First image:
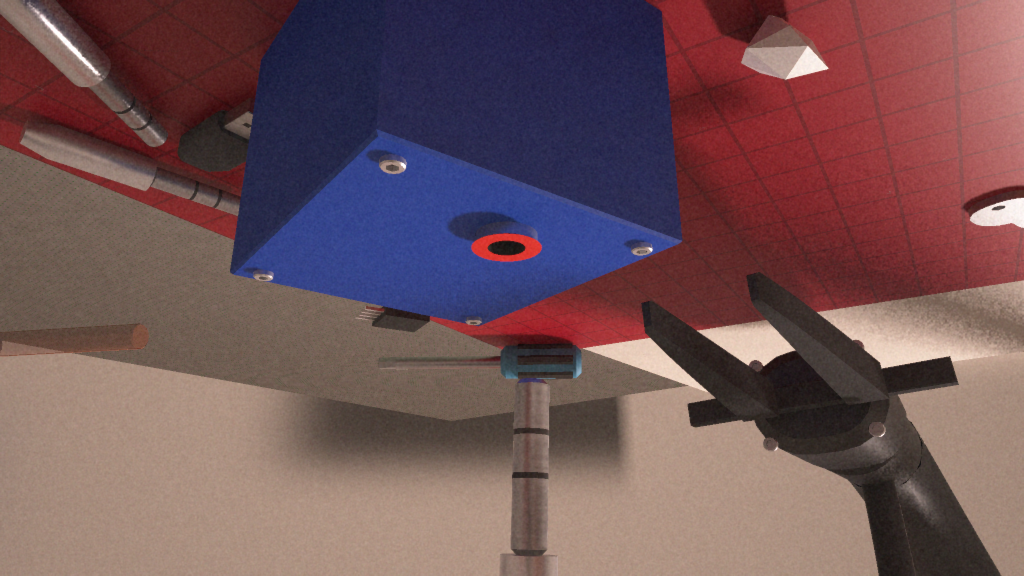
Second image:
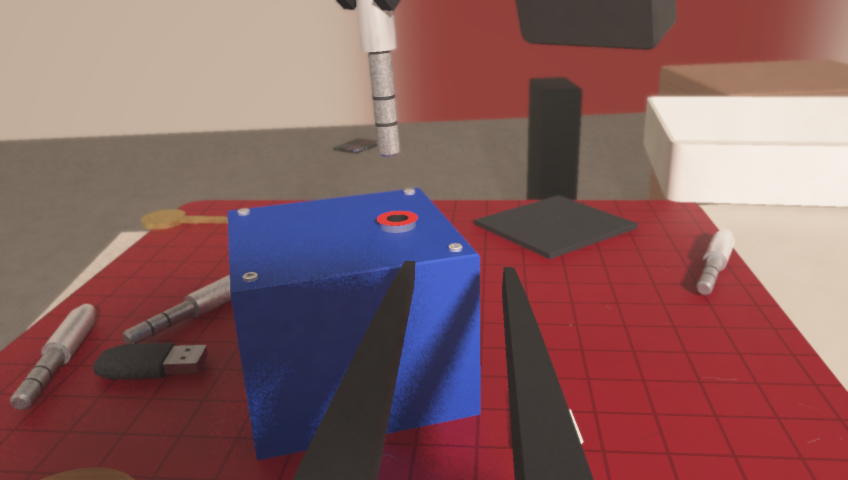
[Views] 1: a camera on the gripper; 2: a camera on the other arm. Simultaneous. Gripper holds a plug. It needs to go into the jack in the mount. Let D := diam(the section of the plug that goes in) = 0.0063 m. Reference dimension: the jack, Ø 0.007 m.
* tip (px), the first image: (532, 380)
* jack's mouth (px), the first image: (506, 248)
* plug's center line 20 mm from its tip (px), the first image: (530, 493)
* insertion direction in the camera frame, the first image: [0.00, -0.94, 0.34]
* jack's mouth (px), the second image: (397, 218)
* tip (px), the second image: (389, 154)
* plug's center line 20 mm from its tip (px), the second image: (382, 85)
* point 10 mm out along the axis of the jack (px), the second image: (395, 188)
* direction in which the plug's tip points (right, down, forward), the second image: [0.07, 0.92, 0.39]
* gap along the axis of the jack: 23 mm
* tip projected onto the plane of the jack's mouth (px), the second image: (393, 228)
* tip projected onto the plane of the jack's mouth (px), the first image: (531, 263)
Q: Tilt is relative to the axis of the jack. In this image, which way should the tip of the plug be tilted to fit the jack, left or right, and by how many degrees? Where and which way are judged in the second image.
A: Left, 2 degrees
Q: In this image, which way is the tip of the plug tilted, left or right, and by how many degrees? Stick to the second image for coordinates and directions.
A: Right, 2 degrees
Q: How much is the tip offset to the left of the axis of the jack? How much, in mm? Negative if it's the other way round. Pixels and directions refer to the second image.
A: 1
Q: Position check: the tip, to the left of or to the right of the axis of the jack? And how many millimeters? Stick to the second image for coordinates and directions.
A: 1 mm left
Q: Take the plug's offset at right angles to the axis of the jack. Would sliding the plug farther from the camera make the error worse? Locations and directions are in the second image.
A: No
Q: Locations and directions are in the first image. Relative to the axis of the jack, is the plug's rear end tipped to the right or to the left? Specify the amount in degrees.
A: 2° left
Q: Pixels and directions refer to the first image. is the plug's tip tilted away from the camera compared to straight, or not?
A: no
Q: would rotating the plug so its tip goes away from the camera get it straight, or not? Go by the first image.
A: yes
